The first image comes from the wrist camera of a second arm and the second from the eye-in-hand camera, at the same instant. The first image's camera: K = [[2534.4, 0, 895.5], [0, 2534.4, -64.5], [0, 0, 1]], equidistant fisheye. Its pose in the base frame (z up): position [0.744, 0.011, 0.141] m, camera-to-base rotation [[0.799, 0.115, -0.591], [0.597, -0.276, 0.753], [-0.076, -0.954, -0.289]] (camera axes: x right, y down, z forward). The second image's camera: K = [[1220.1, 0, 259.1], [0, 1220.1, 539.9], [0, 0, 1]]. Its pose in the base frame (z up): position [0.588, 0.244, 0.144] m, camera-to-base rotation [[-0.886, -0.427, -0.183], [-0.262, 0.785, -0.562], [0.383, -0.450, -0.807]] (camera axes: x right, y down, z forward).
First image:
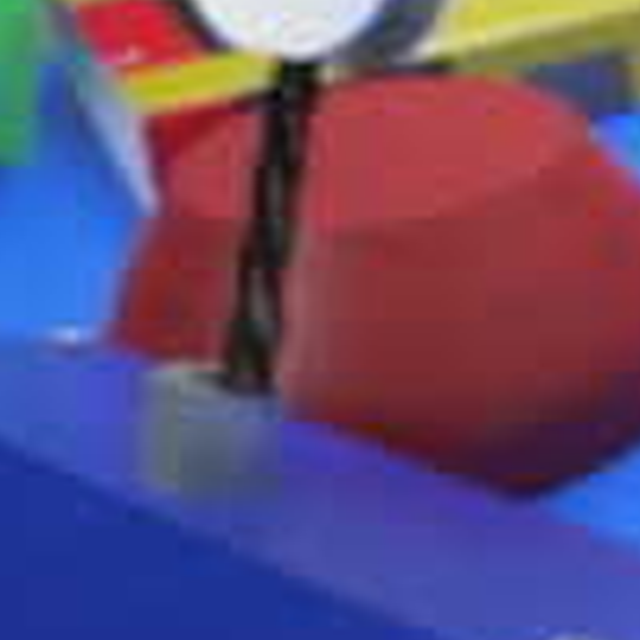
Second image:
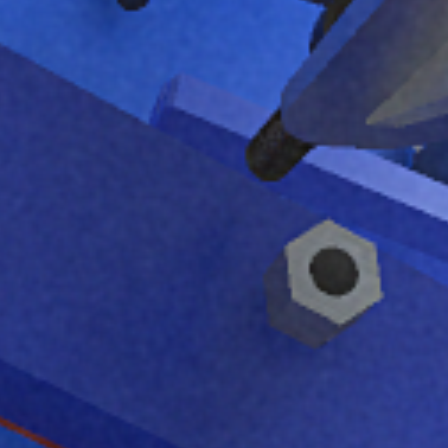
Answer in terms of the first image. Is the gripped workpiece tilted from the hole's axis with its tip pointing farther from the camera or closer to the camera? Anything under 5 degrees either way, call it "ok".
closer
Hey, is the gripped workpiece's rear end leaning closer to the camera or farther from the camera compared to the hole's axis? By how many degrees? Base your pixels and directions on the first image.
farther, 8.0 degrees
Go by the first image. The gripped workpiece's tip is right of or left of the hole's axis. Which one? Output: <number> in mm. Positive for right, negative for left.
+2
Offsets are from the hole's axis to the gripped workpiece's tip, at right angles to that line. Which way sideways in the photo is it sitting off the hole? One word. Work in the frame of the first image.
right
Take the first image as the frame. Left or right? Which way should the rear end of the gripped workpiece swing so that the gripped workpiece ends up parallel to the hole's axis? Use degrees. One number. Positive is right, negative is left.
-2.9
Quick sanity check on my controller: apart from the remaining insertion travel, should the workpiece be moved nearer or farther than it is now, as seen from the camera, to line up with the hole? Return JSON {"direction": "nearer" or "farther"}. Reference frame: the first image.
{"direction": "farther"}
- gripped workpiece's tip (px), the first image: [244, 394]
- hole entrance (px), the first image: [218, 379]
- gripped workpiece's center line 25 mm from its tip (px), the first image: [290, 108]
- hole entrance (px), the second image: [334, 271]
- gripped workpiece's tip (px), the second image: [267, 158]
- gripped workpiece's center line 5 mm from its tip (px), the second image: [280, 144]
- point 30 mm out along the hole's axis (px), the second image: [433, 162]
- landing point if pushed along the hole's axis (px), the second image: [262, 166]
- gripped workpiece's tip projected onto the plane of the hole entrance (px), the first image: [241, 420]
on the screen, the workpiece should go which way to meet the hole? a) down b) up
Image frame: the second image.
a
